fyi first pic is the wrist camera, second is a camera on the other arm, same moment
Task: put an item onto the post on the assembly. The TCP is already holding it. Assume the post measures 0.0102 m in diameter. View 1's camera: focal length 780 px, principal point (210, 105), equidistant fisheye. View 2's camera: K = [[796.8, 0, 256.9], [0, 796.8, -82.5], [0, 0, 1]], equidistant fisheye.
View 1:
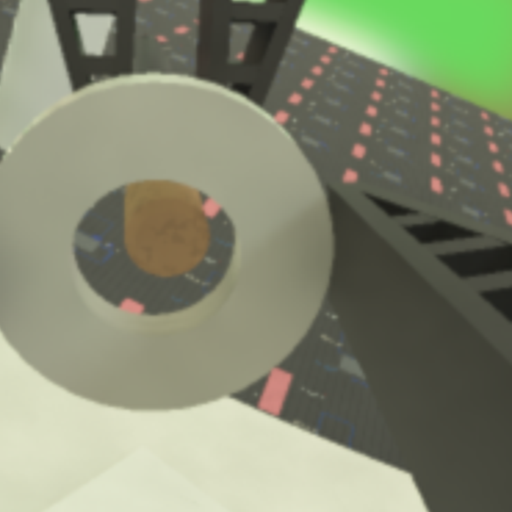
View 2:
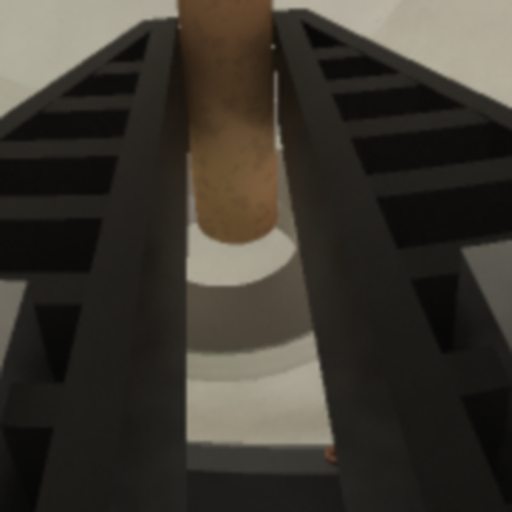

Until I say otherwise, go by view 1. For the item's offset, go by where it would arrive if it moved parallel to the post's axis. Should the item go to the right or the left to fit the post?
It should go to the right.
